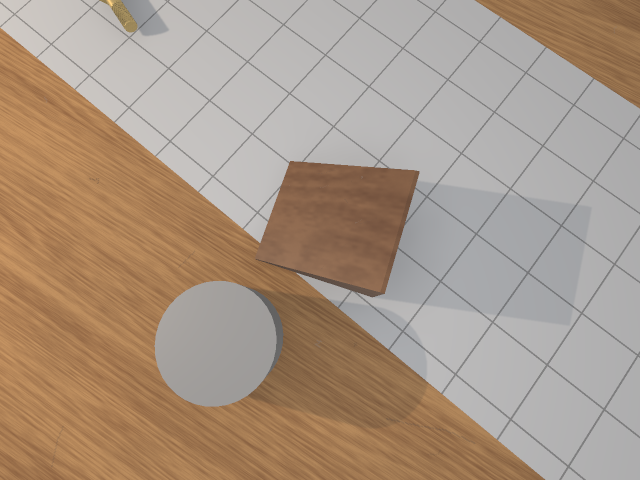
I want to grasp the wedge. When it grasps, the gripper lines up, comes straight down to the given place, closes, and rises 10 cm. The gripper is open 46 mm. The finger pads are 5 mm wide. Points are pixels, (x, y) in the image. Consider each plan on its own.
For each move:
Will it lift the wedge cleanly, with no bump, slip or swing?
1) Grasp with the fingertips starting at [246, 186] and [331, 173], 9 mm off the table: No
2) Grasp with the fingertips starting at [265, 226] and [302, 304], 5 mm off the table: No
